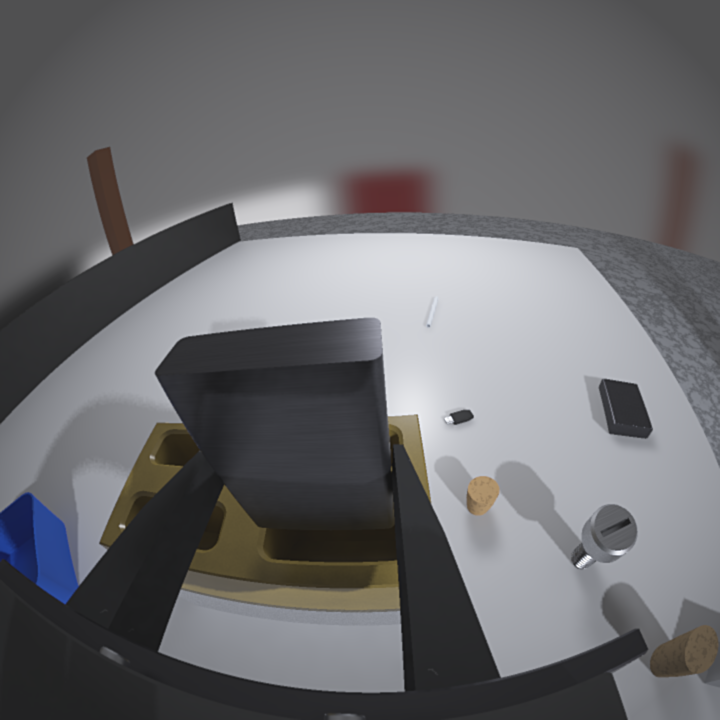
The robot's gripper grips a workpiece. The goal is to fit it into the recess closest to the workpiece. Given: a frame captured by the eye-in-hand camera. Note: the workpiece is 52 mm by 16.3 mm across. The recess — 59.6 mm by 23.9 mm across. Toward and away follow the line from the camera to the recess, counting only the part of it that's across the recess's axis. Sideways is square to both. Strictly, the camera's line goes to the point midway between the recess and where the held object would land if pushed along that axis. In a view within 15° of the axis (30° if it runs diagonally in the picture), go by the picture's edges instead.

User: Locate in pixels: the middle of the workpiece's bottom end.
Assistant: [323, 510]
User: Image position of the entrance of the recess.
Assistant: [332, 533]
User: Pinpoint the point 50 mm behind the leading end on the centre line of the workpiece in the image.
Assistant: [285, 419]
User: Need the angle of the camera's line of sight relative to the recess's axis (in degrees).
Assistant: 25°
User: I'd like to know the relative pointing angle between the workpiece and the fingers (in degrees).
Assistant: 77°
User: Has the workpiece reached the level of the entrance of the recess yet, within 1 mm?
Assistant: No
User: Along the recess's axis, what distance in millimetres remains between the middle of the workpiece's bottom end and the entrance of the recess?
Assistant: 16.0 mm
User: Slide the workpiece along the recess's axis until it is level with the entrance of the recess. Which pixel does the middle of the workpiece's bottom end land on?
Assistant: [331, 527]
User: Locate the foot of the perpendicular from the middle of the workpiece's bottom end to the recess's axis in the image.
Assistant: [324, 517]
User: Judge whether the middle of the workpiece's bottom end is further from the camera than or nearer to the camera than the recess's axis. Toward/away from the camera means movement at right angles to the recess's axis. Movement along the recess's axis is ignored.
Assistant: Further
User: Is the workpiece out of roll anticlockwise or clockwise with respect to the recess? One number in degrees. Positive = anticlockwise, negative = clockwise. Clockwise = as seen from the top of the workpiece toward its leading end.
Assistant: 0
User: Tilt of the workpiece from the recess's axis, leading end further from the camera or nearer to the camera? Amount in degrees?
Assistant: 0°
